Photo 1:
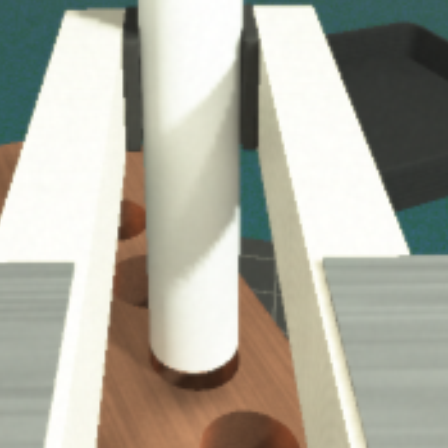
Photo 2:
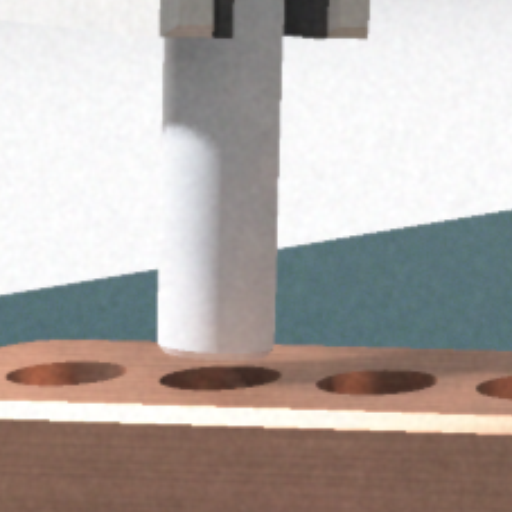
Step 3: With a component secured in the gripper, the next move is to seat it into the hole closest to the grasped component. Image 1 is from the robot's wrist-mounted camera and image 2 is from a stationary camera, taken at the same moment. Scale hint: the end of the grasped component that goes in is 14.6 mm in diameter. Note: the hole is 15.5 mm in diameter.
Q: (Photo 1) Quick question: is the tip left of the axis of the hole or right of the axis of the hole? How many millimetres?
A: left, 0.2 mm
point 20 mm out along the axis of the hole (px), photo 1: [204, 261]
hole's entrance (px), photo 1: [194, 356]
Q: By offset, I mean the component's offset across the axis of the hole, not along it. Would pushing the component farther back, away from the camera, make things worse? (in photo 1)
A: No
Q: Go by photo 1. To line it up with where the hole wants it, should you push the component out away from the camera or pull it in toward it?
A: Push out
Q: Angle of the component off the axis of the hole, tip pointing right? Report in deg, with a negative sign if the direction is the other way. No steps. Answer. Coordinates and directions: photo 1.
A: 5
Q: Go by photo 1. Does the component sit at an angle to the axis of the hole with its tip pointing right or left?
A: right
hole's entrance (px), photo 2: [220, 377]
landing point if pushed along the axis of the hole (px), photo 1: [192, 359]
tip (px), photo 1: [194, 345]
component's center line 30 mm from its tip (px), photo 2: [221, 112]
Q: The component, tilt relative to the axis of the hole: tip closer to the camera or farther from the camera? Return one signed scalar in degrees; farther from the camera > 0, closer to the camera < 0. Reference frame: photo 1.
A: -2
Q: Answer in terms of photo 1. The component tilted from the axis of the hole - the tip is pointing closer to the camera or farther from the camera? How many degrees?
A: closer, 2 degrees
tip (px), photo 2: [215, 352]
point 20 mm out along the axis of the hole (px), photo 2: [210, 220]
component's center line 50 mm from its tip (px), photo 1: [190, 72]
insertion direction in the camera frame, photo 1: [-0.07, 0.90, 0.43]
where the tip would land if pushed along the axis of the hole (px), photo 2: [217, 376]
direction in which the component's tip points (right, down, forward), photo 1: [0.01, 0.92, 0.40]
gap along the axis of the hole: 3.2 mm
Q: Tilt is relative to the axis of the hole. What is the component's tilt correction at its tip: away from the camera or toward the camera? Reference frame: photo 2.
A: The tip needs 2° away from the camera.
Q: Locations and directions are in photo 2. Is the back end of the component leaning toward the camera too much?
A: No
